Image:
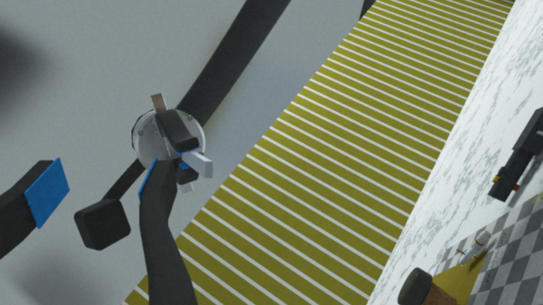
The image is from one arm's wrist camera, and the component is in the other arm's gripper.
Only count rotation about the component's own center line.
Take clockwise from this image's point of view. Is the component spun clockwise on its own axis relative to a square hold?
Yes
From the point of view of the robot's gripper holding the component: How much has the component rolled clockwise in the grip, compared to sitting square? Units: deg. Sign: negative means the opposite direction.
-19
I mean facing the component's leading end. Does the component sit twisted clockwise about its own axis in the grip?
Yes
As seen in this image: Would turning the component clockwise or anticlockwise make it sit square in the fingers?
Anticlockwise
